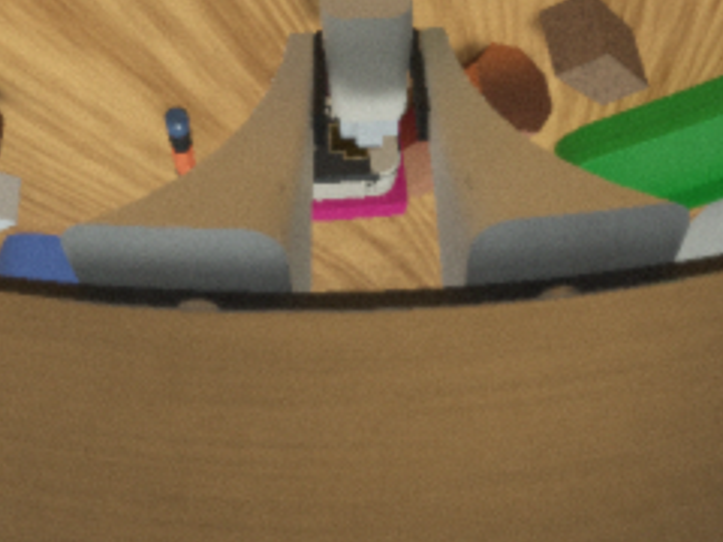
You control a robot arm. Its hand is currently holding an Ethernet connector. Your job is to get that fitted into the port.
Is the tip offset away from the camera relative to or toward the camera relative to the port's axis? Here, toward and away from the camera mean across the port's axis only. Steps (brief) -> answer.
Tip at (368, 121), port at (354, 136)
Gap along the axis ≈ 30.8 mm
Pushed straight in, it lands at (362, 167)
Its miss has a component of 30.1 px toward the camera
Scale that way ≈ 3.68 px/mm
Offset = 30.1 / 3.68 = 8.2 mm
Answer: toward

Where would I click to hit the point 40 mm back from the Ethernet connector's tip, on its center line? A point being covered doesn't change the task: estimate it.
(367, 28)

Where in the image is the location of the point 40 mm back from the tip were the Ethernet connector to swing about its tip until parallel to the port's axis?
(381, 29)
